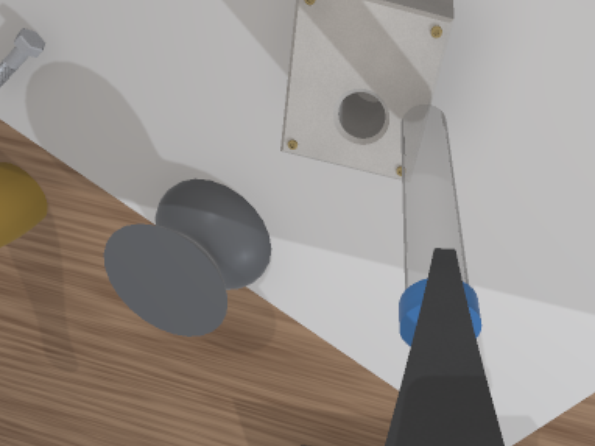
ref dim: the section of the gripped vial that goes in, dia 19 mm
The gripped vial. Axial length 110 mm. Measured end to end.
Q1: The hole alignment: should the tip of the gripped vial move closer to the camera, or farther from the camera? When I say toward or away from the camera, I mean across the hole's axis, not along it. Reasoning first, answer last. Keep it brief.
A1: Tip at [423, 124], hole at [361, 117]
Gap along the axis ≈ 8.2 mm
Pushed straight in, it lands at [424, 117]
Its miss has a component of 14.2 px closer to the camera
Scale that way ≈ 2.3 px/mm
Offset = 14.2 / 2.3 = 6.2 mm
Final answer: Farther
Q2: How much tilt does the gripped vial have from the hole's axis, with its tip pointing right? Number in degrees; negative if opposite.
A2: -6
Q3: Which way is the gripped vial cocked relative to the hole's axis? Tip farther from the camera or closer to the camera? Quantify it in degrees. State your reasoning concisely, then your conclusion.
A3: Tip at [423, 124]
50 mm back along its center line: [429, 197]
If it were straight, that would be at [419, 179]
The difference has a component of 16.4 px farther from the camera
At about 2.63 px/mm, that's 16.4 / 2.63 = 6.2 mm
Its back end leans asin(6.2 / 50) = 7° that way, so its tip points closer to the camera
Final answer: Closer, 7 degrees
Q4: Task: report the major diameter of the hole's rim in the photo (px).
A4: 49 px
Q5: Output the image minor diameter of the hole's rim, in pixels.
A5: 45 px
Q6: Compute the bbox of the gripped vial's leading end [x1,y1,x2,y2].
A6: [403, 105, 444, 142]
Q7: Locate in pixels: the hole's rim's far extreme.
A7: [357, 139]
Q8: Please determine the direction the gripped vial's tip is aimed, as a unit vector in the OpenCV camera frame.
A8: [-0.01, -0.72, 0.69]
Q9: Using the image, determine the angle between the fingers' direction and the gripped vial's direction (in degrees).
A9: 9 degrees
